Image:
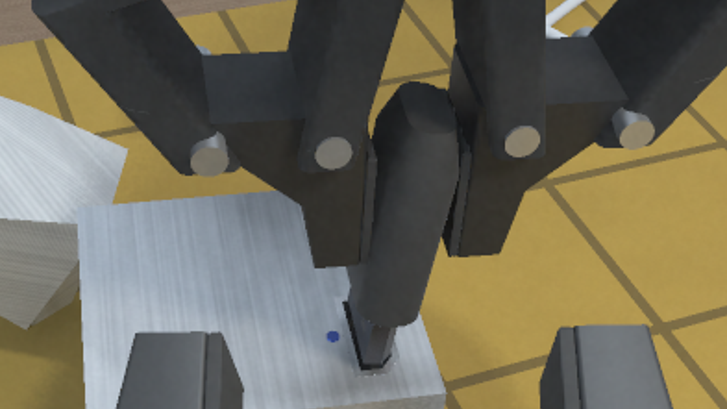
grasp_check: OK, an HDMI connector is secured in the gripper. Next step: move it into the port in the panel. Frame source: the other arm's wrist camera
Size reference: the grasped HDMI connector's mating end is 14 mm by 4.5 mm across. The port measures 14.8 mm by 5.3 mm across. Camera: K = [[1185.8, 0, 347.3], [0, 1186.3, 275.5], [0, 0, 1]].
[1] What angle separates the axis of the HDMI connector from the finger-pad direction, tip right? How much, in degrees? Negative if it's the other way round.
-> -7
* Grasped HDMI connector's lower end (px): (369, 331)
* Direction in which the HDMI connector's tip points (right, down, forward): [-0.17, 0.74, 0.65]

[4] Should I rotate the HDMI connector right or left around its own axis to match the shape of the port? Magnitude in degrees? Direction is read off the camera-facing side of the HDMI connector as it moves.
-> Right, 2 degrees
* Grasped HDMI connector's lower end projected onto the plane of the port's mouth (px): (368, 337)
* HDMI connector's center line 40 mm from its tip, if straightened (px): (388, 113)

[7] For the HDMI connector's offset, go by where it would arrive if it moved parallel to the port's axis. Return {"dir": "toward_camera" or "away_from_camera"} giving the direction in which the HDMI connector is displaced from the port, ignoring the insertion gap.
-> {"dir": "toward_camera"}

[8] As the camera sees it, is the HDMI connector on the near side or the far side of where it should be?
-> the near side
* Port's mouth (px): (367, 333)
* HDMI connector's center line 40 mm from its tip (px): (425, 112)
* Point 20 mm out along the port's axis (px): (376, 234)

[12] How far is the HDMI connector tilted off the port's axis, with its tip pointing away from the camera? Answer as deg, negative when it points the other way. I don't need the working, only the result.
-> -2

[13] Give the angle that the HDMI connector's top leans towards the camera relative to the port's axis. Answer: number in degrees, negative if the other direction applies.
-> -2
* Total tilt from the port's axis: 7 degrees
